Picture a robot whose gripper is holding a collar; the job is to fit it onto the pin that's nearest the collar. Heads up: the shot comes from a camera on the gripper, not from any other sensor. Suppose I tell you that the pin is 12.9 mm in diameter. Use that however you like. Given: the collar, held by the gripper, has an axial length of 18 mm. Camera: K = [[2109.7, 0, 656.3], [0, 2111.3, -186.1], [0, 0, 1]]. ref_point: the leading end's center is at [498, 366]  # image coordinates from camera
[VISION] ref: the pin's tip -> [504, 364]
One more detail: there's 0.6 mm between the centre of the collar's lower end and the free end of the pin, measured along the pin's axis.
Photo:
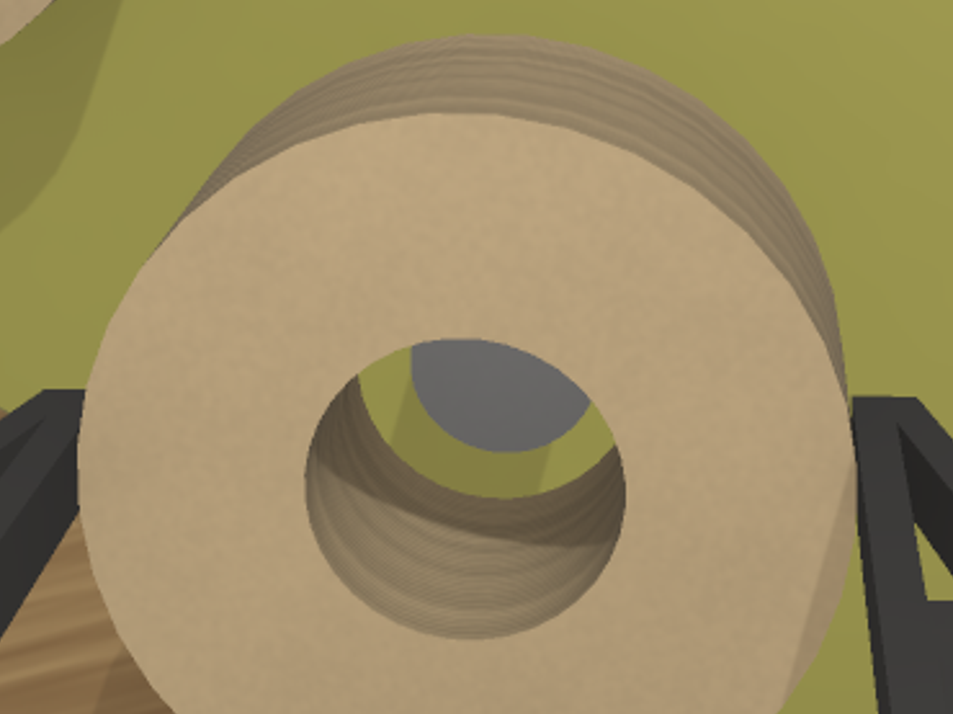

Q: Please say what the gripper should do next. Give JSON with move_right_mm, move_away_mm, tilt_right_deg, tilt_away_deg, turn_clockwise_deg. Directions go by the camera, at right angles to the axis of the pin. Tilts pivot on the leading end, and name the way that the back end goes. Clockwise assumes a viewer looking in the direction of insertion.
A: {"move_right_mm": 0.4, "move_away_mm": 0.1, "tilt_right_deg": 1, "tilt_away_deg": 1, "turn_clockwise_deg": 0}
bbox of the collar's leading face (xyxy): [159, 33, 841, 682]
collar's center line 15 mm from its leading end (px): [470, 469]
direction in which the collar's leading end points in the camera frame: [0.04, -0.16, 0.99]
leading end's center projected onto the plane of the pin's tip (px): [499, 362]
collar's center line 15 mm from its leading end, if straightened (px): [473, 472]
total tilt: 1 degree
